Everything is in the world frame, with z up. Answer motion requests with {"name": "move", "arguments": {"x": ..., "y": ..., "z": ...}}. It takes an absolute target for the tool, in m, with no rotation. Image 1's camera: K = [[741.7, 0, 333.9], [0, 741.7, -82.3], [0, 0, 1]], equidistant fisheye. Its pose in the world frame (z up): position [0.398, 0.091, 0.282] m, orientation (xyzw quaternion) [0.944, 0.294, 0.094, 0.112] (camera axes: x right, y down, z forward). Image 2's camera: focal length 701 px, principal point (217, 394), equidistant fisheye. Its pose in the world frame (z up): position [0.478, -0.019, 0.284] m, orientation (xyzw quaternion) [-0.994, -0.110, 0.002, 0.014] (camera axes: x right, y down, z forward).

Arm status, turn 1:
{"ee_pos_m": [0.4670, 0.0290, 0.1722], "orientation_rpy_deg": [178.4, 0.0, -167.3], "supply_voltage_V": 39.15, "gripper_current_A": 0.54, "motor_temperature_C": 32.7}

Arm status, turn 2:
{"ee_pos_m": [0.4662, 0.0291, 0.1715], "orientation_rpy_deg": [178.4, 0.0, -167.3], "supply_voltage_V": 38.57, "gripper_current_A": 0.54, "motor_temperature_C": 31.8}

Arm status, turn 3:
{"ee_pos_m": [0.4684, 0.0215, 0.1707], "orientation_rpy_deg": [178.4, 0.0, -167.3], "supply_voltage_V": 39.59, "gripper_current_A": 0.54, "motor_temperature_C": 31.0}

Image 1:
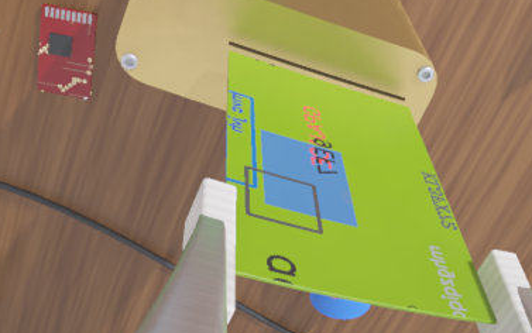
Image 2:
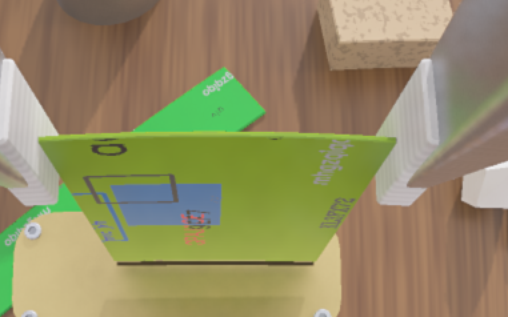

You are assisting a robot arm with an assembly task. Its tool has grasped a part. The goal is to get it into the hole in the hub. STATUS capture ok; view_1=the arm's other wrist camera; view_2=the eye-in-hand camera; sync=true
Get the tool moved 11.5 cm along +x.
{"name": "move", "arguments": {"x": 0.5834, "y": 0.0215, "z": 0.1707}}

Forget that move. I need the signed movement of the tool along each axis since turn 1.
[0.0014, -0.0075, -0.0015]
